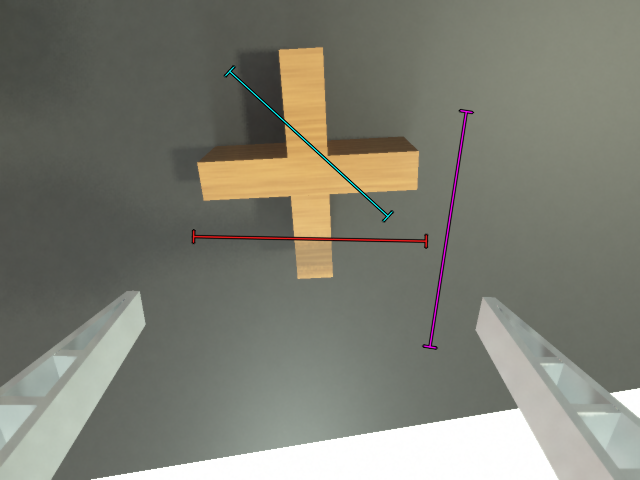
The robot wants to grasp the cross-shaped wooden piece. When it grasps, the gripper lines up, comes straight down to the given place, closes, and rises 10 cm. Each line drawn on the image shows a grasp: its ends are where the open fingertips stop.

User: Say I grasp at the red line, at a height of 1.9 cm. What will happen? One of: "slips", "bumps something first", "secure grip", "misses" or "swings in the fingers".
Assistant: secure grip

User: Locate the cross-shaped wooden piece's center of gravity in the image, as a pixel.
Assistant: (309, 166)
